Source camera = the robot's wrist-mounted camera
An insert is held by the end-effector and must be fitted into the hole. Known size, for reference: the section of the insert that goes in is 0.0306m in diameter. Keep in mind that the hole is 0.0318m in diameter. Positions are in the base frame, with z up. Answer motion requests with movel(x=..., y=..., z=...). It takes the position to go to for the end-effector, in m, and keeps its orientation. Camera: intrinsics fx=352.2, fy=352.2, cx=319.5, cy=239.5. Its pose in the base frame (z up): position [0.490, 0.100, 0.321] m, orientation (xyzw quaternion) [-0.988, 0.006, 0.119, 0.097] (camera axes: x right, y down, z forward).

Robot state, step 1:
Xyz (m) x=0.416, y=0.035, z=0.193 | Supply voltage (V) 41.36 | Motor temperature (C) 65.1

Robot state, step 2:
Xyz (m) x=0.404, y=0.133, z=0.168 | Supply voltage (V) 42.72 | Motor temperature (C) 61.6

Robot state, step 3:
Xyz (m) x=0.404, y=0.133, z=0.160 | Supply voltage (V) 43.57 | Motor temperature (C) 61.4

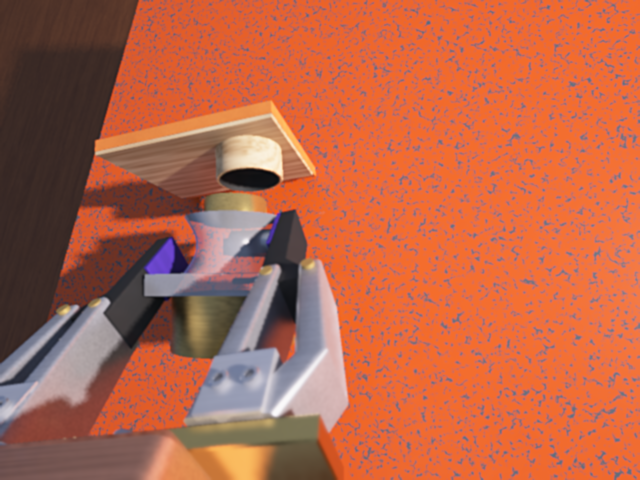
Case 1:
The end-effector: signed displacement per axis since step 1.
x=-0.012, y=0.098, z=-0.033
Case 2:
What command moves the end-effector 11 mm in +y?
movel(x=0.404, y=0.144, z=0.160)
